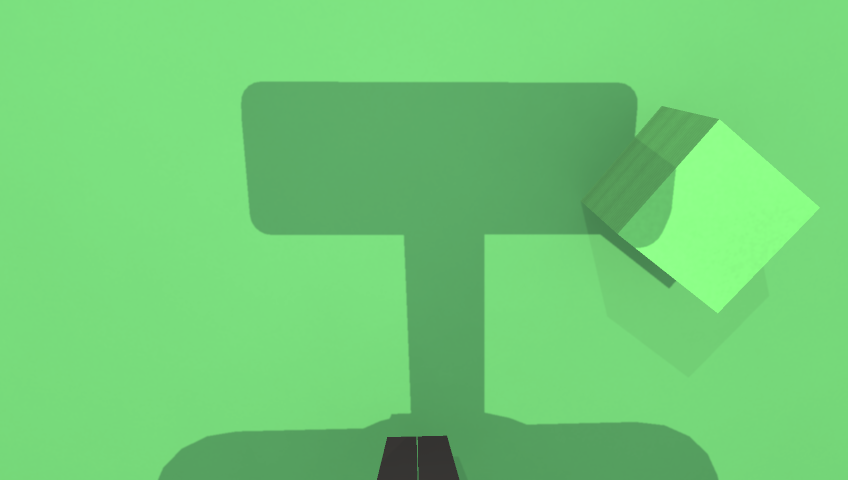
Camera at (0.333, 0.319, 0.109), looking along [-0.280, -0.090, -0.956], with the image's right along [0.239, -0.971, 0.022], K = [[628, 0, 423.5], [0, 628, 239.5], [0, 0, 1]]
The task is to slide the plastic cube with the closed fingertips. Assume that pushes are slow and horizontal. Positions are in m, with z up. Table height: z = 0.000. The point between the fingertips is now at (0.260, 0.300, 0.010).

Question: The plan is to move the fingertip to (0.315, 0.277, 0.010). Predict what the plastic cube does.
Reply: It slides, and turns clockwise by about 35° (seen from above).
